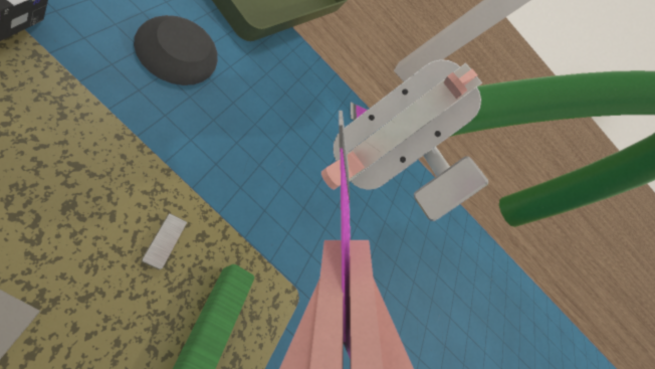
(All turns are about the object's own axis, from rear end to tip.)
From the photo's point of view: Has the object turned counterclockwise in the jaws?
Yes
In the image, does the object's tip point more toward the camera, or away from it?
Away
